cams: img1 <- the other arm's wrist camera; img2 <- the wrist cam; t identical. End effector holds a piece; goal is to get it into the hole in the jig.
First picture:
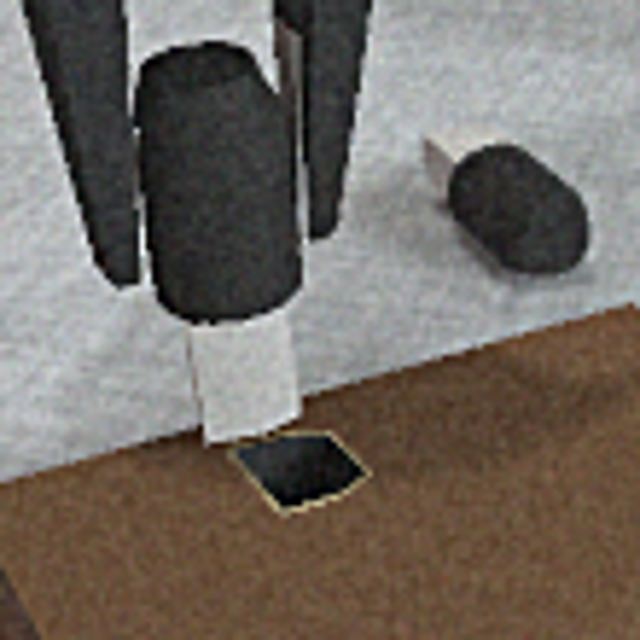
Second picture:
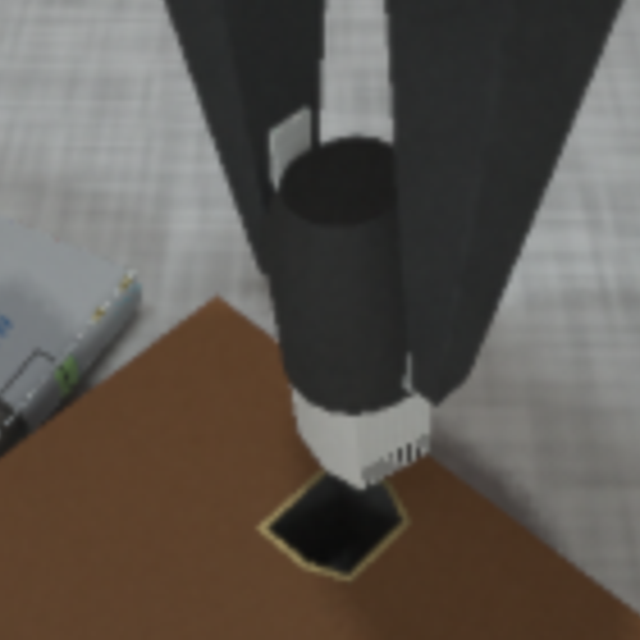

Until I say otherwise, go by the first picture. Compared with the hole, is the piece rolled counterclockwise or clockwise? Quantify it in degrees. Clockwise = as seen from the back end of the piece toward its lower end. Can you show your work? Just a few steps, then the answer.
Across its lower end, its midline runs from (199, 412) to (293, 394)
Matched to the hole, that would run from (202, 418) to (288, 387)
So it's rolled about 16° clockwise
So: clockwise, 16 deg

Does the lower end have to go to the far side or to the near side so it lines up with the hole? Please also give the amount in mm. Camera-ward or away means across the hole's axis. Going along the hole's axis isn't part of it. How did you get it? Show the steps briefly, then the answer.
The first picture: lower end at (246, 403), hole at (302, 466)
The second picture: lower end at (371, 439), hole at (340, 518)
Let g be the gap along the axis, d the offset away from the first picture's camera, and s the offset to the right in the first picture
s ≈ -5.8 mm
In the first picture it looks 7.4 mm out along the axis: 0.84 g + 0.54 d + 0.01 s = 7.4
In the second picture it looks 3.3 mm across the axis (right is positive): 0.9 d + 0.43 s = 3.3
Solving: g = 4.7 mm, d = 6.4 mm
So: near side, 6.4 mm

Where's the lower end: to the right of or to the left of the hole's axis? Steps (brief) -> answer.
Lower end at (246, 403), hole at (302, 466)
Gap along the axis ≈ 4.7 mm
Pushed straight in, it lands at (248, 439)
Its miss has a component of 51.8 px left
Scale that way ≈ 8.99 px/mm
Offset = 51.8 / 8.99 = 5.8 mm
So: left

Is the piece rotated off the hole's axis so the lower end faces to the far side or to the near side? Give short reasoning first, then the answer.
If it were straight, the piece would be seen about 59° from end-on
It's seen about 56° from end-on
Its back end leans 59 - 56 = 3° to the near side, so its lower end points to the far side
So: far side
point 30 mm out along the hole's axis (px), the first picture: (289, 214)
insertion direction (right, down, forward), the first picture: [0.06, 0.86, 0.51]
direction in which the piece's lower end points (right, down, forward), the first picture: [0.12, 0.81, 0.57]
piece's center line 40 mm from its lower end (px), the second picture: (347, 184)
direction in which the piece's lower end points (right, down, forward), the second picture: [0.07, 0.66, 0.75]
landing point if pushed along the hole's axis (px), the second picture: (370, 461)

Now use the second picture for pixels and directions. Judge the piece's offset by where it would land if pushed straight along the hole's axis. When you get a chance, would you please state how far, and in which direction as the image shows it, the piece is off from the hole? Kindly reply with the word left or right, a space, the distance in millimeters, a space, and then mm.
right 3.1 mm
